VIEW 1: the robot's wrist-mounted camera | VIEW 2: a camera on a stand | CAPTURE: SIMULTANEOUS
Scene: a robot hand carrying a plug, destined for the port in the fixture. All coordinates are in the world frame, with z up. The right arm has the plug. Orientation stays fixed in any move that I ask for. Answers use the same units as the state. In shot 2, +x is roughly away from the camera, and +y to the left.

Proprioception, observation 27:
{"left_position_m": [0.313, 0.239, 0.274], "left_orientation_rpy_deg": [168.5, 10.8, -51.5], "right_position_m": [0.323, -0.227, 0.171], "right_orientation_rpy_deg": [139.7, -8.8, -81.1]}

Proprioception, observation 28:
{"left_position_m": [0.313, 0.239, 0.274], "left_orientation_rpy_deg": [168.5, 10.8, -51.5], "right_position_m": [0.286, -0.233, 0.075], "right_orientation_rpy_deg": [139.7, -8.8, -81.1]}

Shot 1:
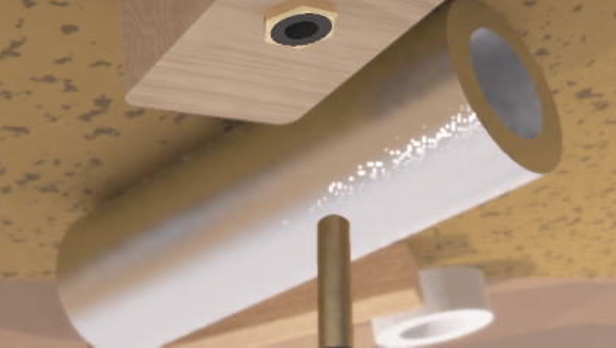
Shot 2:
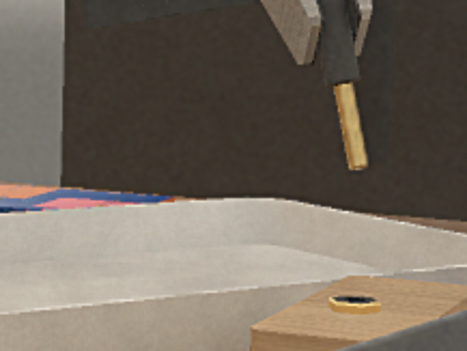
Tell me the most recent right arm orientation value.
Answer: [139.7, -8.8, -81.1]
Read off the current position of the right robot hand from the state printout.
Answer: [0.286, -0.233, 0.075]
